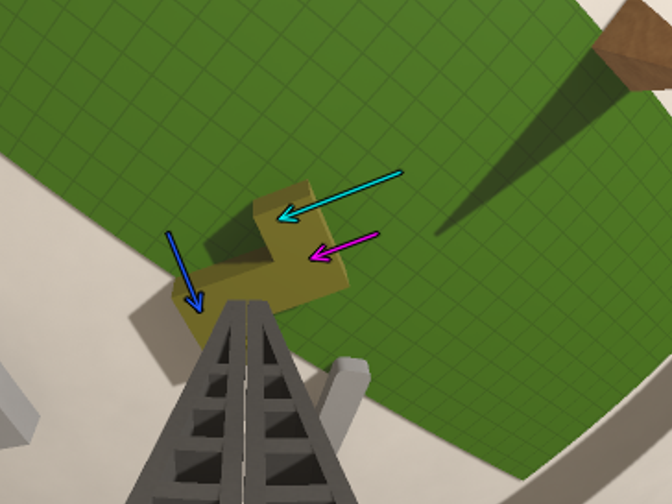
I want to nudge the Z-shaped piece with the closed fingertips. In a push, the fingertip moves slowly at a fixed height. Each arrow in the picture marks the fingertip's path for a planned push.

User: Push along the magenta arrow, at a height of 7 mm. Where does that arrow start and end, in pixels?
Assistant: From (377, 233) to (312, 258)

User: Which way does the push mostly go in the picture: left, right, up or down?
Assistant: left

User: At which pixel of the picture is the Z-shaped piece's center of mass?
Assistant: (259, 283)

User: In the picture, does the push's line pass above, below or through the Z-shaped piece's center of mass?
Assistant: Through it

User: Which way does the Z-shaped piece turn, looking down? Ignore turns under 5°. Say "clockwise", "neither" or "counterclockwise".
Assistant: neither
